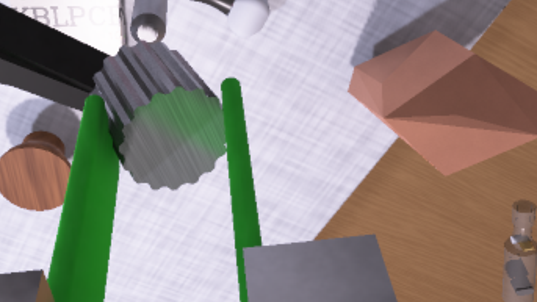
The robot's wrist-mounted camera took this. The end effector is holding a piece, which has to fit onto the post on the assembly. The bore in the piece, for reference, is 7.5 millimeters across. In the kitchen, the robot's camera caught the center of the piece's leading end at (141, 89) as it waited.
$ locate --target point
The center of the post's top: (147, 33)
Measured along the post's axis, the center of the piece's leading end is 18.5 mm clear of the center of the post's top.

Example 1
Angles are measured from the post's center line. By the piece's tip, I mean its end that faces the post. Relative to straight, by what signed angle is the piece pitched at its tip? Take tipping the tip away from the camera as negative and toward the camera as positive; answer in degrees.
-7°

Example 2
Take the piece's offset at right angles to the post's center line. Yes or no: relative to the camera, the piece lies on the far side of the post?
Yes

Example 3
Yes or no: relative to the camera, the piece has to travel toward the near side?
Yes

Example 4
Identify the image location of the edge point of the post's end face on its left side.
(137, 31)

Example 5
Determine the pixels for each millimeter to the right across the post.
5.0

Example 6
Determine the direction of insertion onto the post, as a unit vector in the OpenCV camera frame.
[0.01, -0.59, 0.80]

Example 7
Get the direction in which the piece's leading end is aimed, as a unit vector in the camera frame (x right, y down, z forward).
[-0.33, -0.51, 0.79]

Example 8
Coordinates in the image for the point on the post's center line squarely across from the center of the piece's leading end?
(142, 79)

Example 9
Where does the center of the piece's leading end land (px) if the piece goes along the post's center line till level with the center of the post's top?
(146, 42)
